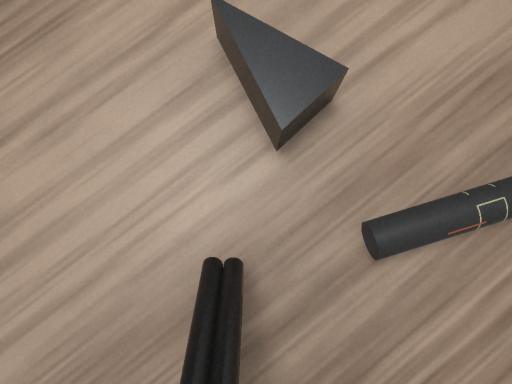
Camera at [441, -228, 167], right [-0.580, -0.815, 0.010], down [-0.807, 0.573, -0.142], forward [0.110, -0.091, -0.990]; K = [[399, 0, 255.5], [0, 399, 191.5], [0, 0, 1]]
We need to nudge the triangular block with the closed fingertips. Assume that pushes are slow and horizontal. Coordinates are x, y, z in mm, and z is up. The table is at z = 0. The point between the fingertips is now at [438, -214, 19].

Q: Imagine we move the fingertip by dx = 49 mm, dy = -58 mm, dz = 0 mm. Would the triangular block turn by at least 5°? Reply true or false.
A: true

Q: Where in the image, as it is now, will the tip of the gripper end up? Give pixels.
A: [274, 88]

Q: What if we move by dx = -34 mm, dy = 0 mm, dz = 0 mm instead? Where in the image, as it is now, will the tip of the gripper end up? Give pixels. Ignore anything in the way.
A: [278, 359]

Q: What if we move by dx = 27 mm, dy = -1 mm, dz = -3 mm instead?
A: [186, 219]

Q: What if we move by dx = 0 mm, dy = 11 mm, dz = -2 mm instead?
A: [198, 297]
